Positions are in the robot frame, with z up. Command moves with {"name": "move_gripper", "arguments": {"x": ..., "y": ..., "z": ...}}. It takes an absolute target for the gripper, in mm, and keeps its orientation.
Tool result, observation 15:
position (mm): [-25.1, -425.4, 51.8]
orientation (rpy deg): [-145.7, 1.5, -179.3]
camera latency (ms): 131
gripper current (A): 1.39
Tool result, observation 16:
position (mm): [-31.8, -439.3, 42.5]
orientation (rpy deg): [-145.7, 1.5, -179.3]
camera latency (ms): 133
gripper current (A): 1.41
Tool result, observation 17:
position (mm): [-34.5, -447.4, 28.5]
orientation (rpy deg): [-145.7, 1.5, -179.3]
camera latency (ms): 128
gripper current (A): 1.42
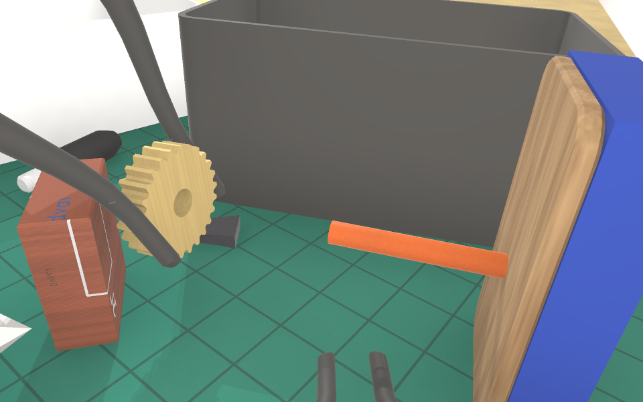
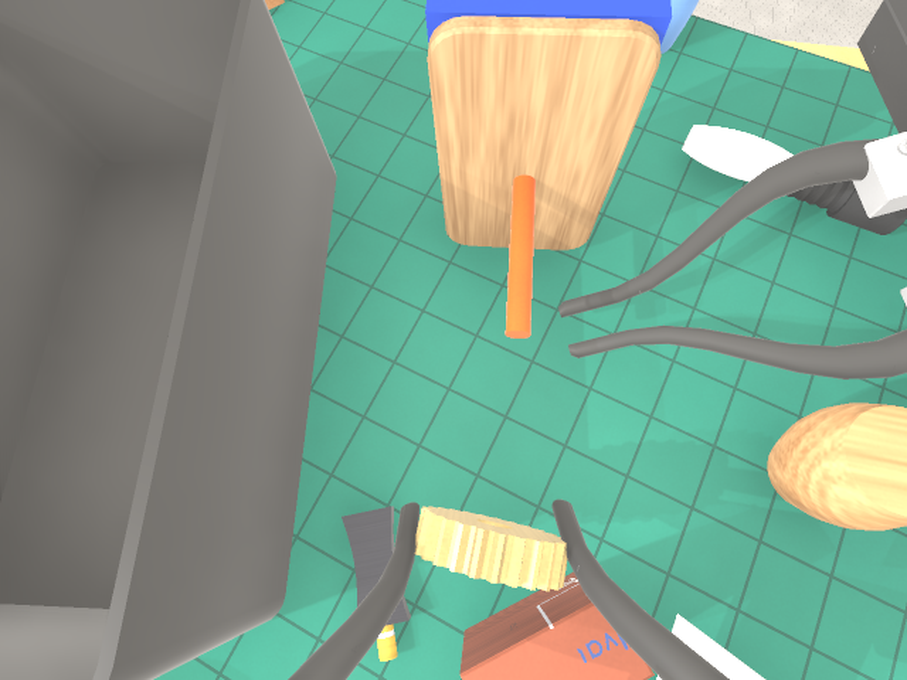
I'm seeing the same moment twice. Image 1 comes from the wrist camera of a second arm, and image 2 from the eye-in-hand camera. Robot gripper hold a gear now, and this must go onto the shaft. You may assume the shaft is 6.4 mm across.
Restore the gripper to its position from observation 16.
{"name": "move_gripper", "arguments": {"x": -31.8, "y": -439.3, "z": 42.5}}
